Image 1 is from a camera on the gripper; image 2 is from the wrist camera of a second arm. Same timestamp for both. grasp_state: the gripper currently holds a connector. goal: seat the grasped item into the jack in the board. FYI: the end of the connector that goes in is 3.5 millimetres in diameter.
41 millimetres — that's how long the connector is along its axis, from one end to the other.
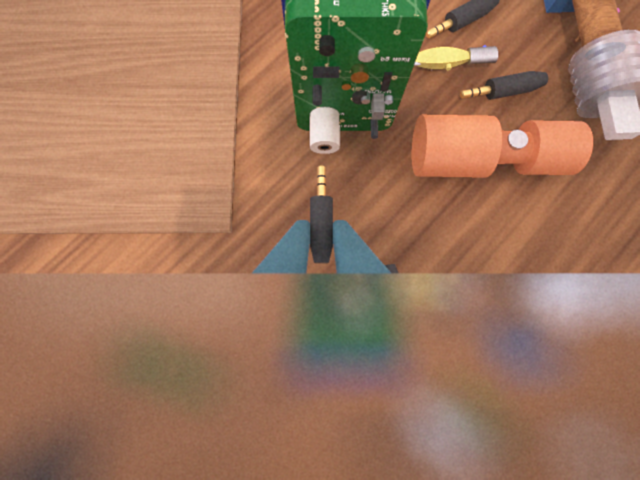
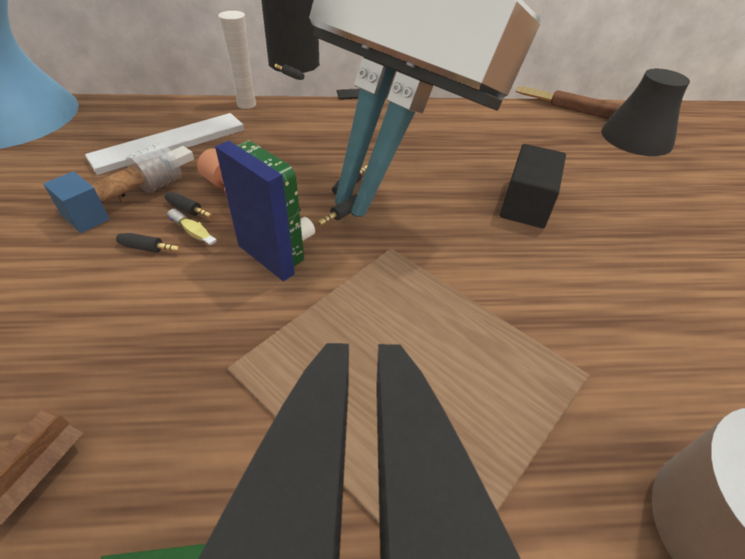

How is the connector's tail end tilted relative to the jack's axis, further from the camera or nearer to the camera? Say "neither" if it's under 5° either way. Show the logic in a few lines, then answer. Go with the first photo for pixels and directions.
If it were straight, the connector would be seen about 68° from end-on
It's seen about 68° from end-on
Its tail end leans 68 - 68 = 0°
Answer: neither

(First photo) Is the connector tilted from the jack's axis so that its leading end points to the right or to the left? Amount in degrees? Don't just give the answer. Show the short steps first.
Leading end at (321, 166)
30 mm back along its center line: (321, 236)
If it were straight, that would be at (321, 236)
The difference has a component of 0.0 px to the left
At about 2.47 px/mm, that's 0.0 / 2.47 = 0.0 mm
Its tail end leans asin(0.0 / 30) = 0° that way
Answer: 0°
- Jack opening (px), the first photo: (324, 147)
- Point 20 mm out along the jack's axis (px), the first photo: (324, 192)
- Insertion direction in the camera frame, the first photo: [0.00, -0.98, 0.21]
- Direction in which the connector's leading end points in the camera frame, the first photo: [0.00, -0.98, 0.20]
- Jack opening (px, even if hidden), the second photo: (308, 225)
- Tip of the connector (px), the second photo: (319, 223)
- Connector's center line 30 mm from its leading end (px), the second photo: (352, 203)
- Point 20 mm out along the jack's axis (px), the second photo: (331, 212)
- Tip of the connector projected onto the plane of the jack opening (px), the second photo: (310, 229)
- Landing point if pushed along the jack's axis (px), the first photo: (321, 149)
